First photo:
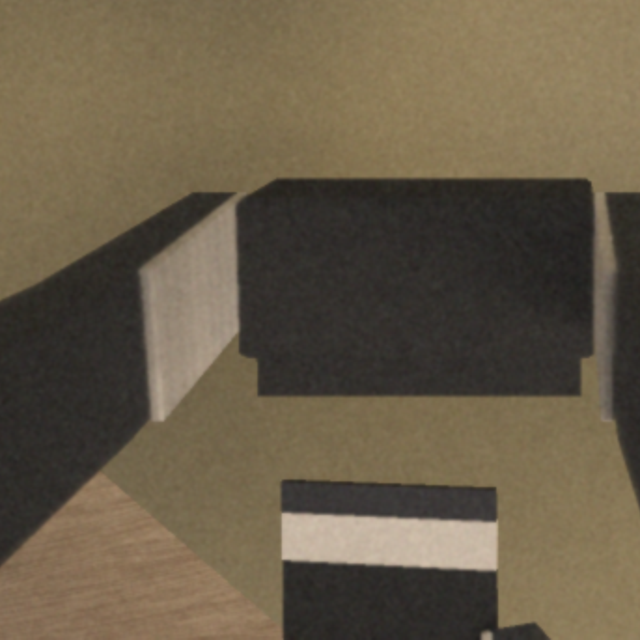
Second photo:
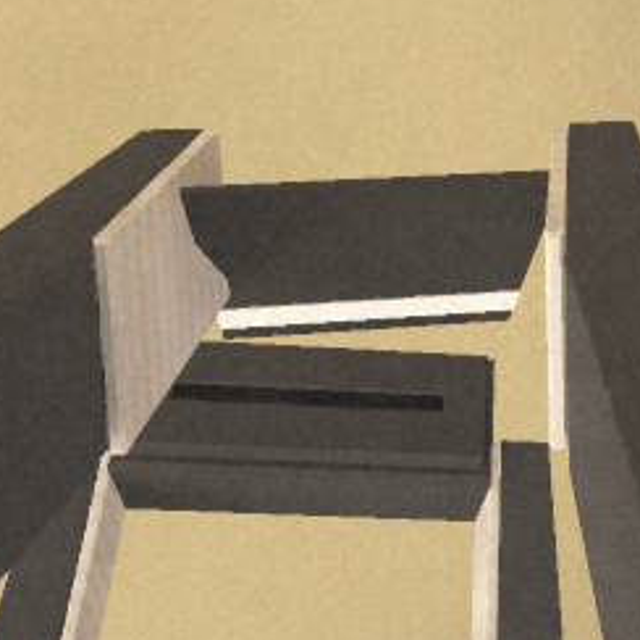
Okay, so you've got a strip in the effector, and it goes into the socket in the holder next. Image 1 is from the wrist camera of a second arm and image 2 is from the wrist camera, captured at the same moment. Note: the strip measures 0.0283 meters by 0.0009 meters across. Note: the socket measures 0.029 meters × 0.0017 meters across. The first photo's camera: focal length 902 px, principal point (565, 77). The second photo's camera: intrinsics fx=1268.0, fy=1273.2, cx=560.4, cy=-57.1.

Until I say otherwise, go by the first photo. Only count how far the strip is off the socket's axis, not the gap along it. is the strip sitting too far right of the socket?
no

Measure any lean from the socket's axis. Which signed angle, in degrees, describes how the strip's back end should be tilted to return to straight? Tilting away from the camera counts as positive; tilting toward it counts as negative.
+5°

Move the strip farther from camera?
No
